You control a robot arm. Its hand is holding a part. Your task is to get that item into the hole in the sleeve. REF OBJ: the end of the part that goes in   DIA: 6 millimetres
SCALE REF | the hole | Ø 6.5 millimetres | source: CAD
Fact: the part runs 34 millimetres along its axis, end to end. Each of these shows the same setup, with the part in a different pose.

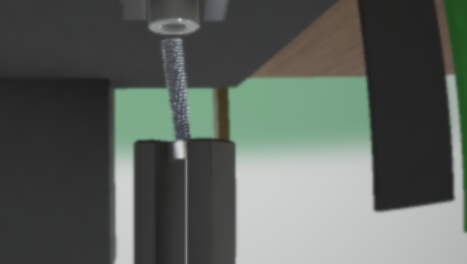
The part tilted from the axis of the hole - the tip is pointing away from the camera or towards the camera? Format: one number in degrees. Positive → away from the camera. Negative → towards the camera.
-3

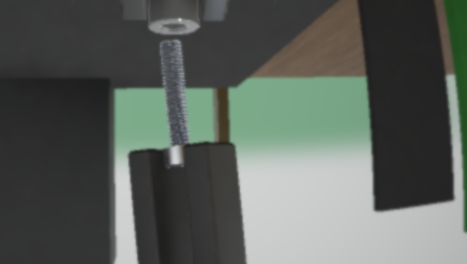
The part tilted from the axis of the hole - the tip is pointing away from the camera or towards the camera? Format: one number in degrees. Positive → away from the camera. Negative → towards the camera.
+1

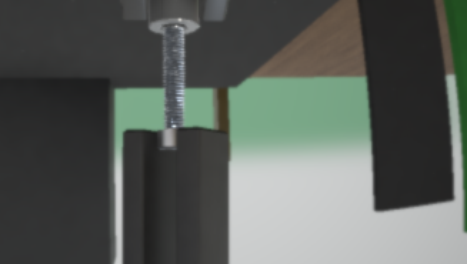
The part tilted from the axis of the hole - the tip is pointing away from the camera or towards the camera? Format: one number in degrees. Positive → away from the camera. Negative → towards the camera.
0

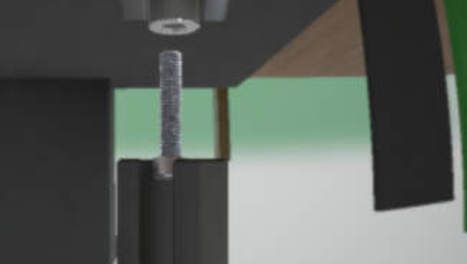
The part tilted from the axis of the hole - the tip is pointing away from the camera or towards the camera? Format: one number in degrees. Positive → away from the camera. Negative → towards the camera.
+6

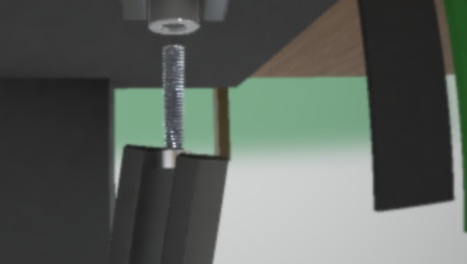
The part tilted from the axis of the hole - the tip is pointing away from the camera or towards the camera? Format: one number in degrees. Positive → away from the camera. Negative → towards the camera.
0

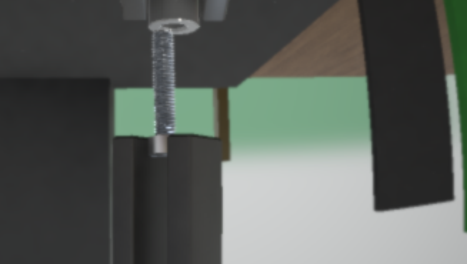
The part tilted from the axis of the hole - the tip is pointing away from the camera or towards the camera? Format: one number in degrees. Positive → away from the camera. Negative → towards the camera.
+2

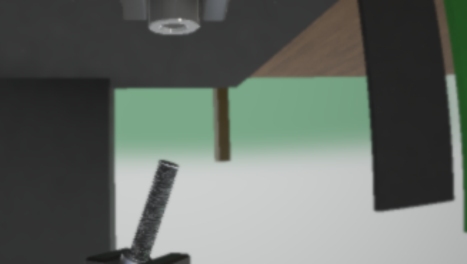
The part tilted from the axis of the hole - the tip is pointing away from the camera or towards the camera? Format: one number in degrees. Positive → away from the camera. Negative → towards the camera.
-10

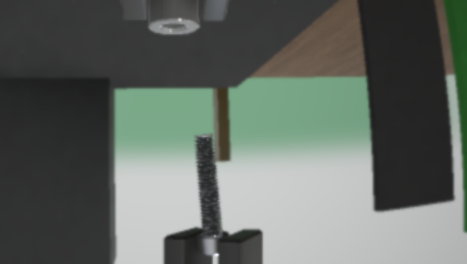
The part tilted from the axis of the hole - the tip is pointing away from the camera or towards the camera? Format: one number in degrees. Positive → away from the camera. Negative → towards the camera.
-6
